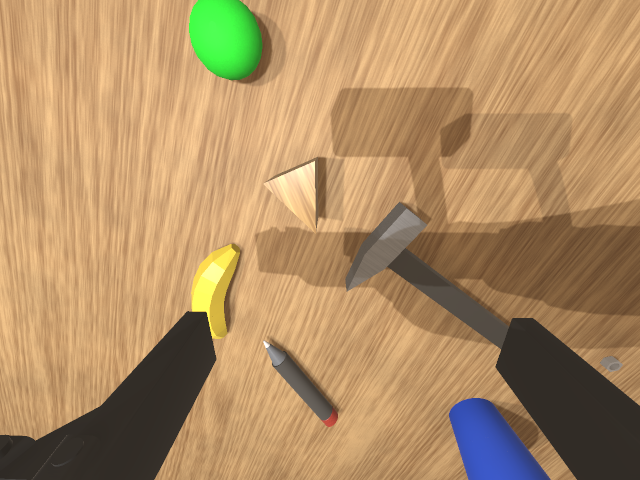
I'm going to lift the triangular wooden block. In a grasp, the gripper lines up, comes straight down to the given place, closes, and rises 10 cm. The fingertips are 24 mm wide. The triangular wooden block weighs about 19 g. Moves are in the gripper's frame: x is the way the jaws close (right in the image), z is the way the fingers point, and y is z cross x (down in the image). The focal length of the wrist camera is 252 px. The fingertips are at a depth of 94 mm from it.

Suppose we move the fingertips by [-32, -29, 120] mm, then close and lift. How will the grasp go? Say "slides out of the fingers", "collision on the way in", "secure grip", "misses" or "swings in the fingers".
secure grip

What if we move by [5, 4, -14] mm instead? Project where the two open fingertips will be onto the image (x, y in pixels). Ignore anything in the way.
[211, 377] and [543, 387]

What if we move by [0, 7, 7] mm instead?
[221, 339] and [487, 345]

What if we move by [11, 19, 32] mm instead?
[264, 320] and [475, 325]

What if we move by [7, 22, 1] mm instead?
[238, 376] and [504, 384]
